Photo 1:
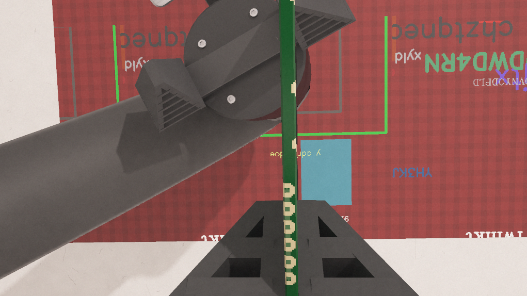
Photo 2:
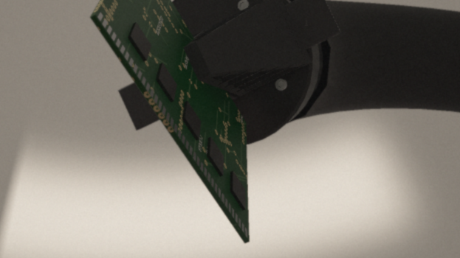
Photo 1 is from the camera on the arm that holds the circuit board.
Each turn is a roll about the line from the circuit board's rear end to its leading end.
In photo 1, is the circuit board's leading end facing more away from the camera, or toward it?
away
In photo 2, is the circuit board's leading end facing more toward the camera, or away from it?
toward
